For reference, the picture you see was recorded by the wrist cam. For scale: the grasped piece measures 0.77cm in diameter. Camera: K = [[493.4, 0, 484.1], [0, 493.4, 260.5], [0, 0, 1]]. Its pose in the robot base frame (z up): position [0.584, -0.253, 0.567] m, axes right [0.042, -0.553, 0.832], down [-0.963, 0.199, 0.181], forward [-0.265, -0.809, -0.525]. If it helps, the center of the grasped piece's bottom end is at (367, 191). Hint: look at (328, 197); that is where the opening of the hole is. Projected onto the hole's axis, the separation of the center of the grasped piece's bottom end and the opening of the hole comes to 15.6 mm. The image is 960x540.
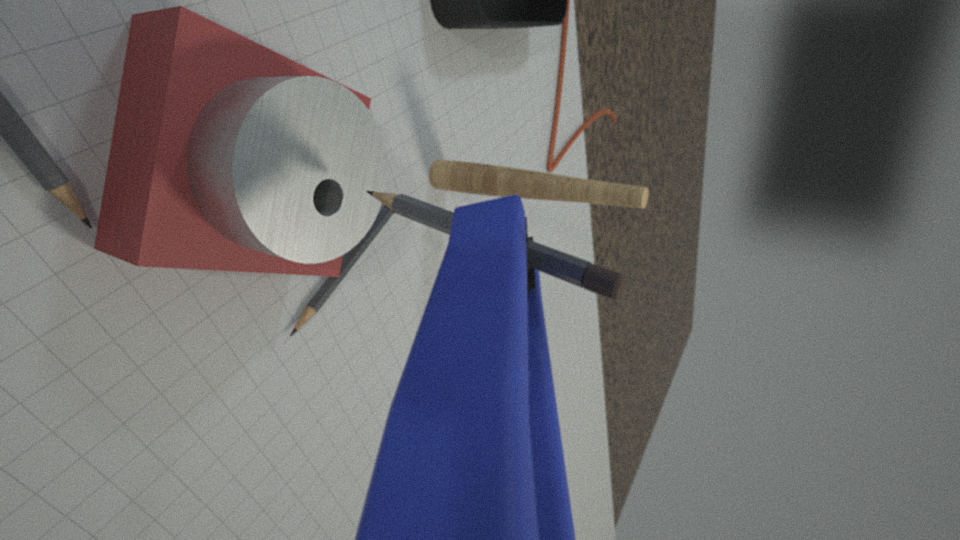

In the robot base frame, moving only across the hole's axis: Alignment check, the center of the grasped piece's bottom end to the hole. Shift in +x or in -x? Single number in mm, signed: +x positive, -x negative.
-3.7
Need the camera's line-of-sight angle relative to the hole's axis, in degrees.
39.9 degrees
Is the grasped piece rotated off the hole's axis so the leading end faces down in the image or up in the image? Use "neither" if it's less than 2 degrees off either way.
Up
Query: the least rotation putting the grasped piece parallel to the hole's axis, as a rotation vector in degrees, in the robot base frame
[4, 8, 0]
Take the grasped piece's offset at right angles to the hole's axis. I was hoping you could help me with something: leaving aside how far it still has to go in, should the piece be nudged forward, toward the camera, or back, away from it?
forward
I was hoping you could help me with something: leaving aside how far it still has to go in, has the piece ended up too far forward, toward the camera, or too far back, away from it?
back
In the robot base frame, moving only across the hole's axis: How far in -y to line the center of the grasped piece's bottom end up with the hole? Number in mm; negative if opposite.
-5.5
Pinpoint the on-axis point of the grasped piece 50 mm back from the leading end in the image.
(465, 228)
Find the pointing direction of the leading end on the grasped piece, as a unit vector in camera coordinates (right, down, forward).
[-0.77, -0.32, 0.54]
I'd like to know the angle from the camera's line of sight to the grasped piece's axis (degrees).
41.8 degrees
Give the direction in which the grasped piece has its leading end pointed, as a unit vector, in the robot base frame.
[0.13, -0.08, -0.99]
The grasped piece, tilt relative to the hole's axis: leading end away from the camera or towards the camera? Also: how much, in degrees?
Away, 2.6 degrees
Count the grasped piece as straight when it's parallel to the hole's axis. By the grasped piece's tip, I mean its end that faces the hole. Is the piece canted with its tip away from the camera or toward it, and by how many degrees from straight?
Tip away from the camera, 2.6°
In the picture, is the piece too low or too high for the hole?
It's too high in the picture.
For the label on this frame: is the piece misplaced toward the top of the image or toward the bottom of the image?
Top
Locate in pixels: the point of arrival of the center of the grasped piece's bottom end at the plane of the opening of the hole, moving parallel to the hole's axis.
(339, 187)
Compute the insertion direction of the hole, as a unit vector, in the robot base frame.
[0.00, 0.00, -1.00]
